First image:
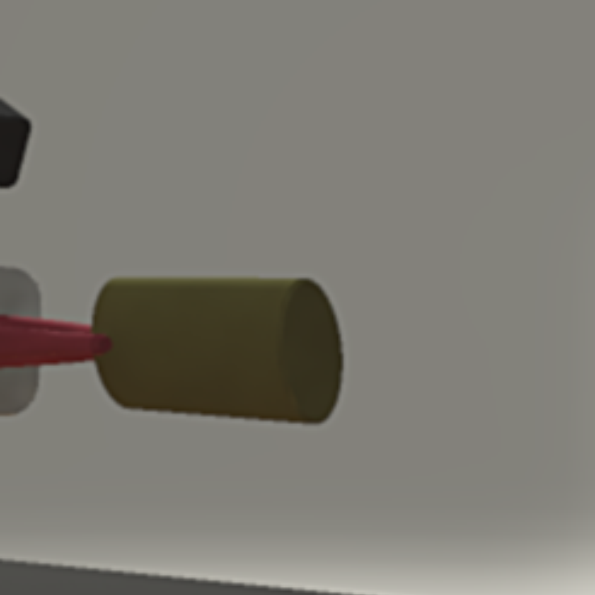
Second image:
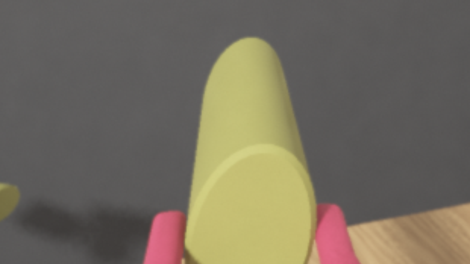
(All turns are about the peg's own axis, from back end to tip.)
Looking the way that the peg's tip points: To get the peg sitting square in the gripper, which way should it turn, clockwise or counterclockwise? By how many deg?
counterclockwise, 13°
